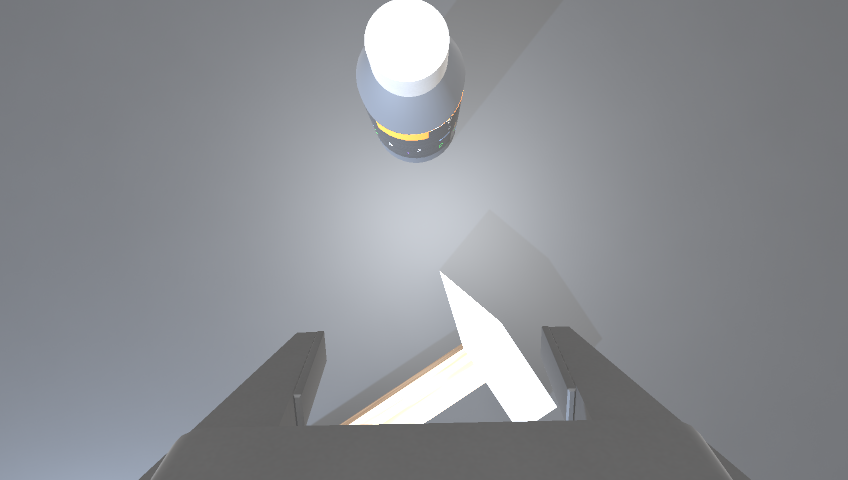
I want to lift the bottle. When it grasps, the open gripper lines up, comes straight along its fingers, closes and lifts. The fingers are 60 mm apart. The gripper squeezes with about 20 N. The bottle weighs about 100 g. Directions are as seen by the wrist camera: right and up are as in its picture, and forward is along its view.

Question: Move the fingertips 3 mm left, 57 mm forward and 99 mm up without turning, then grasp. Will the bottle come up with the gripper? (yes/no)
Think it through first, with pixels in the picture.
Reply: Open fingertips: (342, 56) and (501, 52)
Their height above the table: 90 mm
Way in: clear.
The fingers overlap it by 32 mm from their tips.
Width at the pads: 37 mm
Once gripped, the pads press on it about 25° from head-on.
Weight: about 100 g
Center of mass: (413, 95)
The pads can hold that.
Answer: yes

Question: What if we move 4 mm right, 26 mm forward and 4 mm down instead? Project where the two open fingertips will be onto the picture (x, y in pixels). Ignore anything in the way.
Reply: (353, 343) and (538, 339)

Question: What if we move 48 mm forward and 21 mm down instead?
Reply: (348, 379) and (514, 376)

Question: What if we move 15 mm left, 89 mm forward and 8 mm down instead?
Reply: (325, 326) and (463, 323)

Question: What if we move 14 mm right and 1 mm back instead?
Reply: (375, 346) and (591, 341)
